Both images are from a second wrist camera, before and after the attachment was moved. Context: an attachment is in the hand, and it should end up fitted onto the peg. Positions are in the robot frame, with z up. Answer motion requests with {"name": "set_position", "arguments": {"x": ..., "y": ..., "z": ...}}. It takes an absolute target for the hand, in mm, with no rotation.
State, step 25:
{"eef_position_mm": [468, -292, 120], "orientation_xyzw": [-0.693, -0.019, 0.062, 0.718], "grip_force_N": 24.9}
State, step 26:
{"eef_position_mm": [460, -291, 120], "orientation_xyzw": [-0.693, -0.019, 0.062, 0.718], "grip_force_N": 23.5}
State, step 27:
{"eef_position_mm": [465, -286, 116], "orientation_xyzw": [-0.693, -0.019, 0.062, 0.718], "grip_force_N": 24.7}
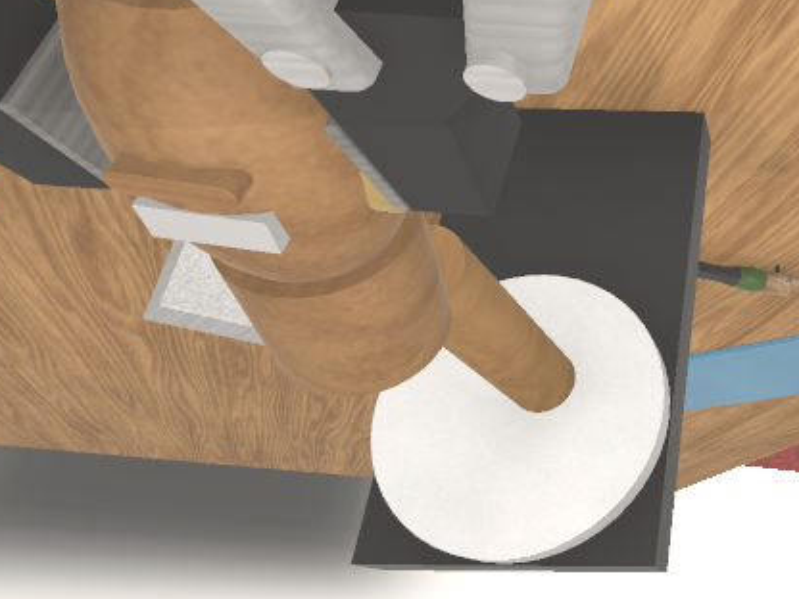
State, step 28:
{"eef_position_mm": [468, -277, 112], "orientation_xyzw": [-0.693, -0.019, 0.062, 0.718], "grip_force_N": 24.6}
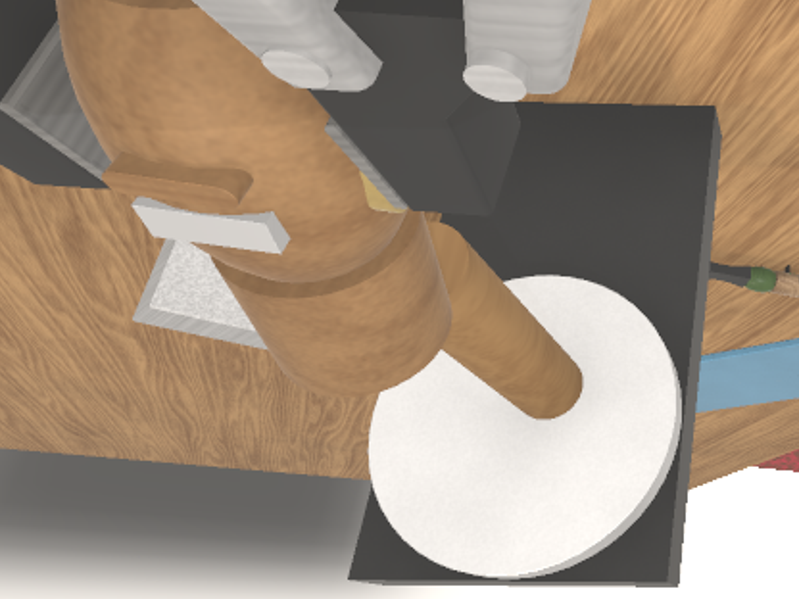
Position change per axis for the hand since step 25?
[0, 15, -8]
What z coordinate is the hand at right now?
112
